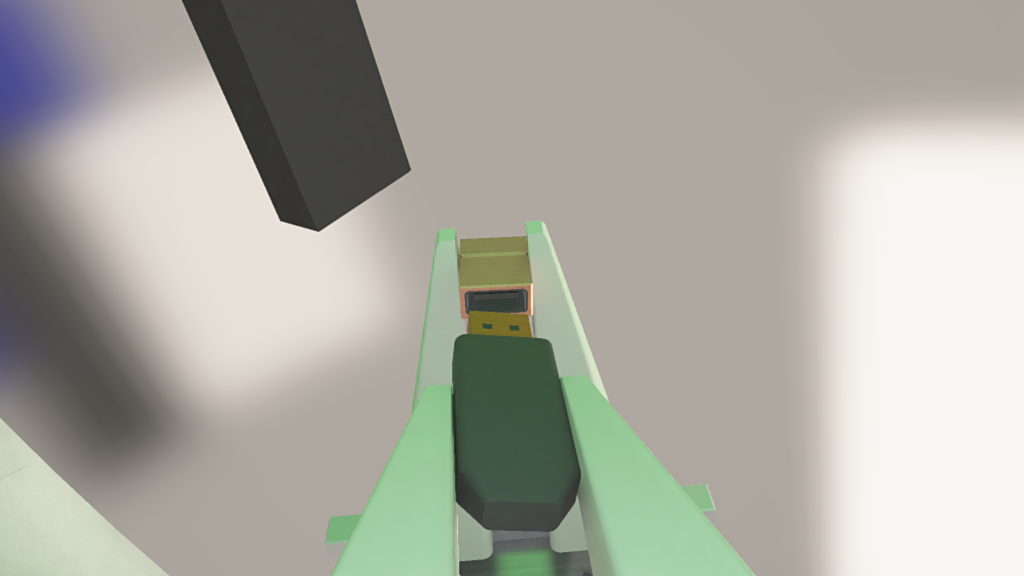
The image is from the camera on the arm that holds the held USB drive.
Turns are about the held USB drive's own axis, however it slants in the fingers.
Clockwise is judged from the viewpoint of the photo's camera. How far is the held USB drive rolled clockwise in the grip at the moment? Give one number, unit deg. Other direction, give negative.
9
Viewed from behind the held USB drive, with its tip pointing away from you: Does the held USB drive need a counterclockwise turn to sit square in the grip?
yes
